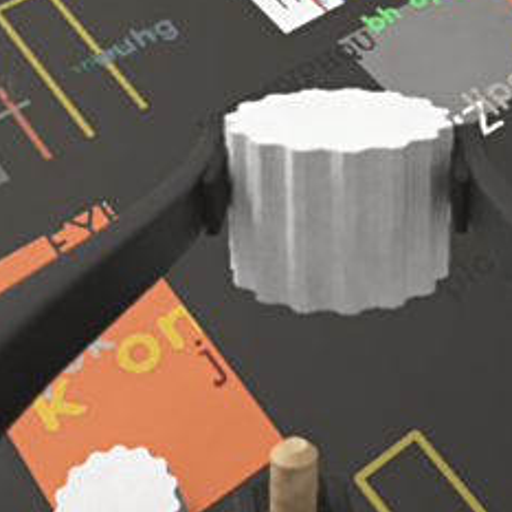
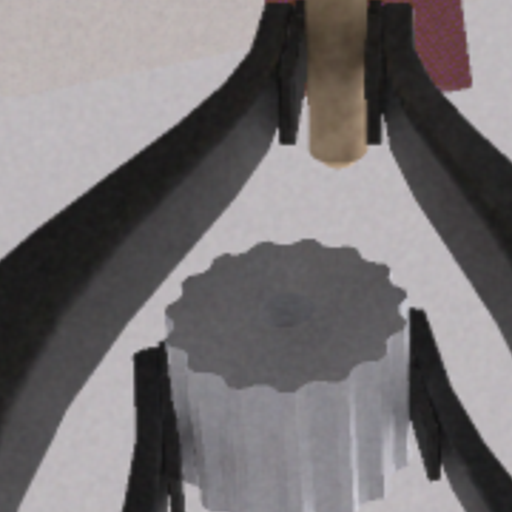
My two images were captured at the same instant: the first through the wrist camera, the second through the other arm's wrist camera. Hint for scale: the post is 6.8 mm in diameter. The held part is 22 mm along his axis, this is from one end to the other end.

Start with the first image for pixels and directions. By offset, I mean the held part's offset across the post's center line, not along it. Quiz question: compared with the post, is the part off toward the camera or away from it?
Away from it
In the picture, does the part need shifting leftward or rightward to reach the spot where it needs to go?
It needs shifting leftward.
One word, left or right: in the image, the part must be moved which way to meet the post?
left
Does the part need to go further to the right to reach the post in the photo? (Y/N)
N
